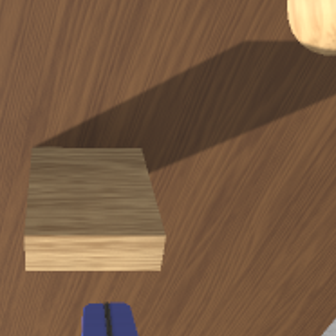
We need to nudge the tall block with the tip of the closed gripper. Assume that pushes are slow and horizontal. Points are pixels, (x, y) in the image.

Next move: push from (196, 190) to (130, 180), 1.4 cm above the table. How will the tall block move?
It slides along with almost no turn.
